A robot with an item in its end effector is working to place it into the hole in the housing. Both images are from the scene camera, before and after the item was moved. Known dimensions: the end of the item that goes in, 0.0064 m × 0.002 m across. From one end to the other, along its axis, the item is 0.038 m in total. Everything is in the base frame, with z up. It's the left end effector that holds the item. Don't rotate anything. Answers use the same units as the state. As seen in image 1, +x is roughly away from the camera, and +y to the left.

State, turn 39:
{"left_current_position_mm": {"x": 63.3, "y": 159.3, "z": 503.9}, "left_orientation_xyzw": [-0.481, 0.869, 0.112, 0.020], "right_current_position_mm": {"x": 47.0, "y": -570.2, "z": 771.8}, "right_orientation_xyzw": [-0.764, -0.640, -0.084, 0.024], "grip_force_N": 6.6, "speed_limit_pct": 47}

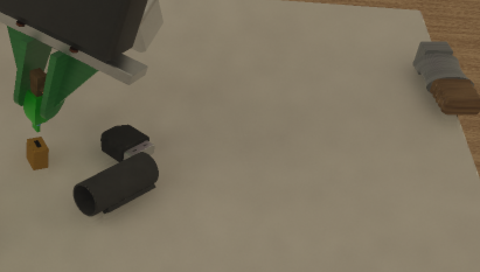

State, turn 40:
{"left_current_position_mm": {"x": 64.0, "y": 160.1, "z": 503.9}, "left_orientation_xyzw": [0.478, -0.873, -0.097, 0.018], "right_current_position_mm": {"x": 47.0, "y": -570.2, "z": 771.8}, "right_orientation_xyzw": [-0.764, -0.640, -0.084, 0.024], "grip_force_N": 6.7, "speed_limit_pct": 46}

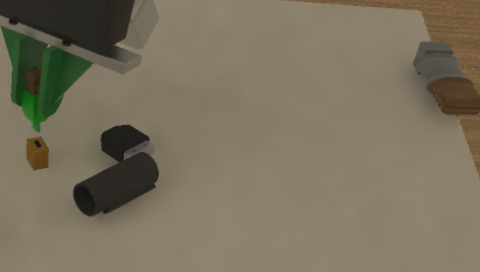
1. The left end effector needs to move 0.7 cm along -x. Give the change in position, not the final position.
{"x": -7.0, "y": 0.0, "z": 0.0}
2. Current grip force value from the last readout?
6.7 N
